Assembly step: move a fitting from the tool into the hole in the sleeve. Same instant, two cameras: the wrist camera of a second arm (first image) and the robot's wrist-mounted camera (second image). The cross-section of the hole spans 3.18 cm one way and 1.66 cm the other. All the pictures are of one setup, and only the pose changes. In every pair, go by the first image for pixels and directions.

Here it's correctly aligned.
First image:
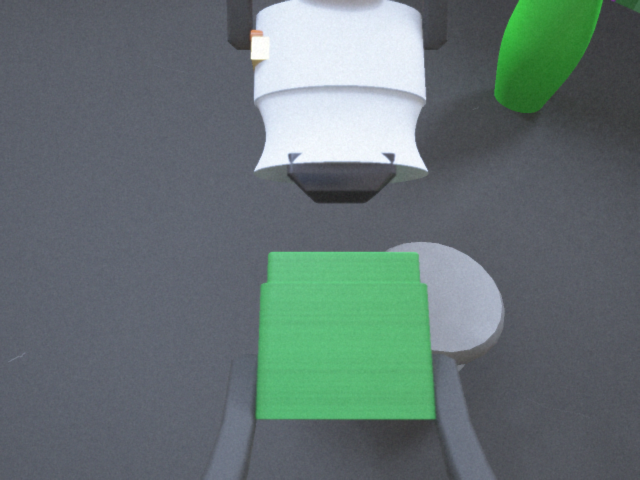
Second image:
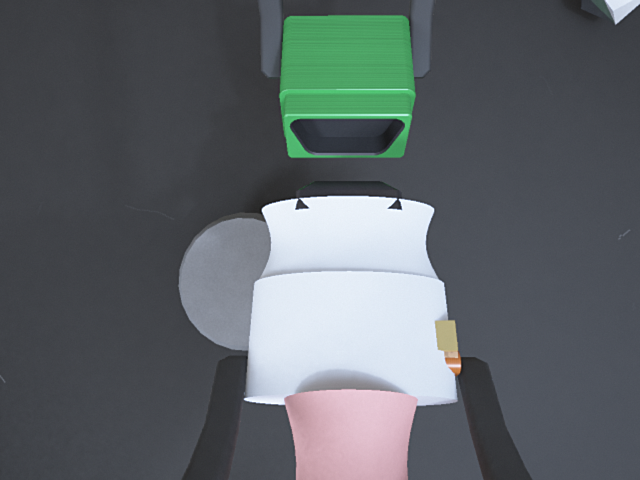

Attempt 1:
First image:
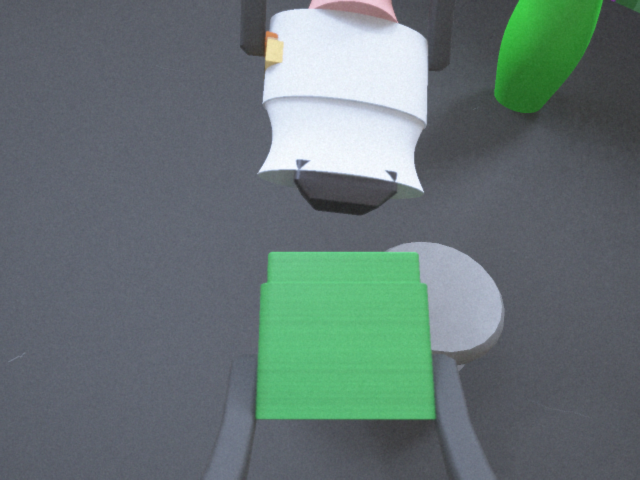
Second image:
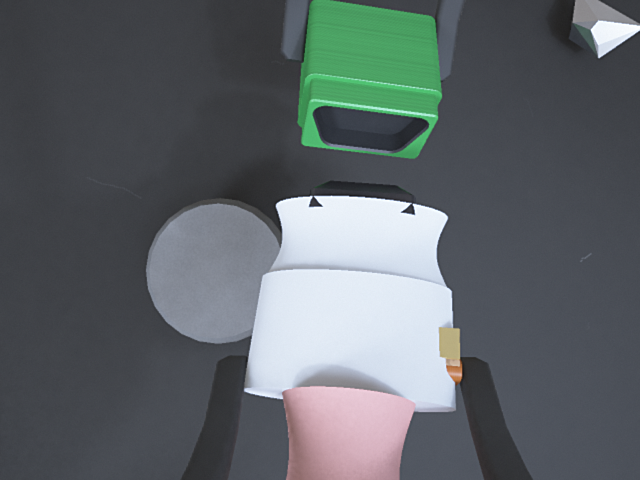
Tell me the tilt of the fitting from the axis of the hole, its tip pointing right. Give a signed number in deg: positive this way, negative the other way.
-3

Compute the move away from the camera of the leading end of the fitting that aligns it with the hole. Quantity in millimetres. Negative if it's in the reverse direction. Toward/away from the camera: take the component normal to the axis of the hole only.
-5.1

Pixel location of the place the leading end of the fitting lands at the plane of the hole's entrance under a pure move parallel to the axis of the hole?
[342, 267]

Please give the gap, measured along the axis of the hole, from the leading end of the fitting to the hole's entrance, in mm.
16.9

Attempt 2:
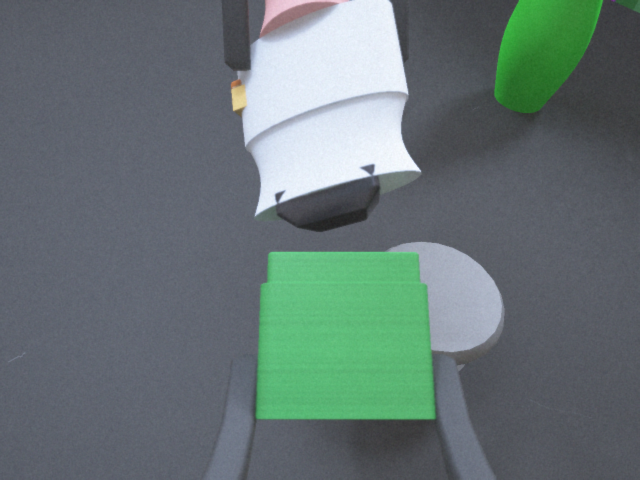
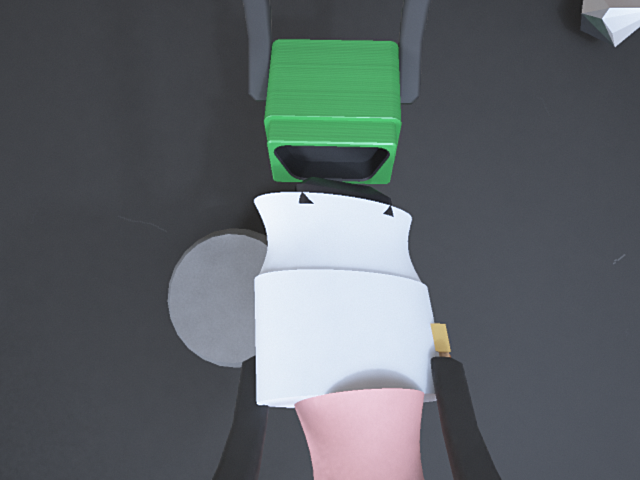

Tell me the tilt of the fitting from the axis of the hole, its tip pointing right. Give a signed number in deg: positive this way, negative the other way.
+7

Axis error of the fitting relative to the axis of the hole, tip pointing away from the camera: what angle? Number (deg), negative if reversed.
0

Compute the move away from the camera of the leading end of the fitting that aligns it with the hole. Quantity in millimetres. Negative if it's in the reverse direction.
+2.4

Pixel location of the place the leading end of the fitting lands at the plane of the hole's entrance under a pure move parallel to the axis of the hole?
[337, 260]

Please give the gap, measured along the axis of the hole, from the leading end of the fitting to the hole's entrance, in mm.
10.2
